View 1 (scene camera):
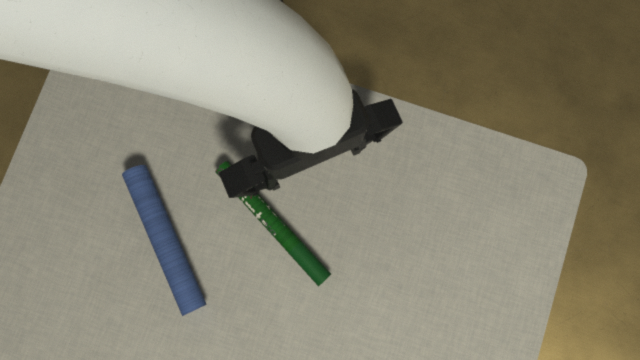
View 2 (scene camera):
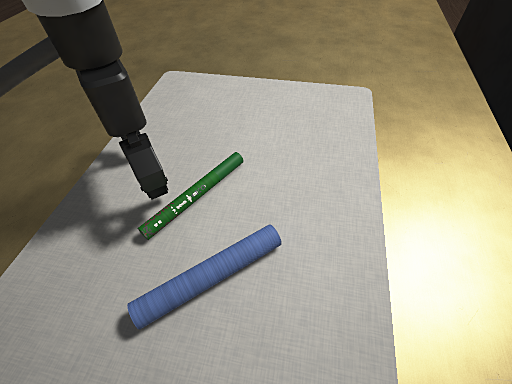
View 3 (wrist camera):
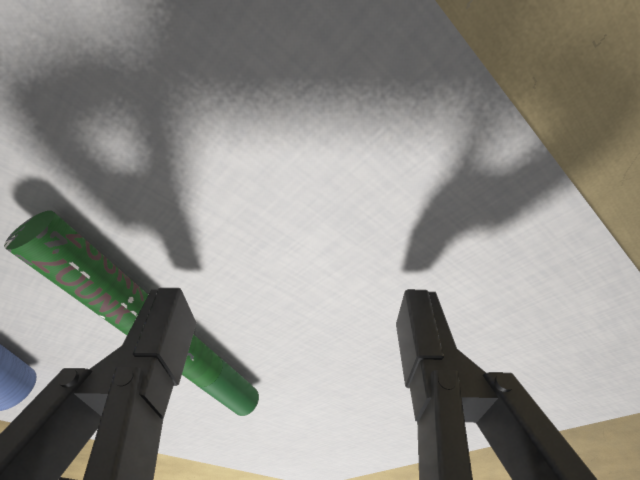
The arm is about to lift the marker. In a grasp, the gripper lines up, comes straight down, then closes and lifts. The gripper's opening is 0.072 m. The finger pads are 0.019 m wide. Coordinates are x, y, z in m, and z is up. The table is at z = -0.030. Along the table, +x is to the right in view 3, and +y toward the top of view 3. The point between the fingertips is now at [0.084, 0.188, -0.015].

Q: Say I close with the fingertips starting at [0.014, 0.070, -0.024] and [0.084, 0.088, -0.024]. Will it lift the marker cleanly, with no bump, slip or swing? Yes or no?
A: Yes
